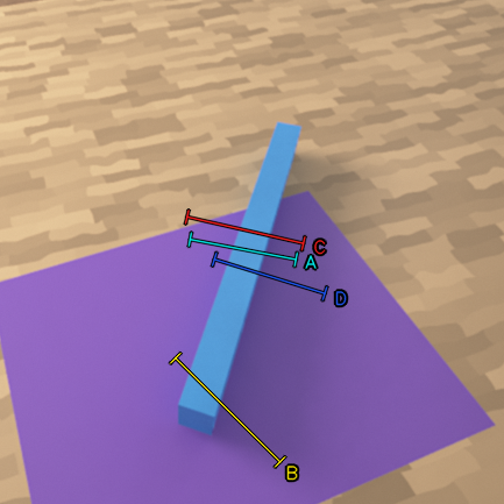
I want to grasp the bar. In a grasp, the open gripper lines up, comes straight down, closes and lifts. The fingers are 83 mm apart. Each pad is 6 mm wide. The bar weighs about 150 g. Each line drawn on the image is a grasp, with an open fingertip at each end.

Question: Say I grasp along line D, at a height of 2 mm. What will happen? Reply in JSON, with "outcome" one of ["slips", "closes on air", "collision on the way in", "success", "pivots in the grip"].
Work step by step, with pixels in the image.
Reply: Open fingertips: [214, 259] and [324, 293]
Way in: clear.
The fingers overlap it by 28 mm from their tips.
Width at the pads: 21 mm
Once gripped, the pads press on it about 5° from head-on.
Weight: about 150 g
Center of mass: [250, 249], 9 mm horizontally from the middle of where it's gripped
The pads can hold that.
Answer: {"outcome": "success"}
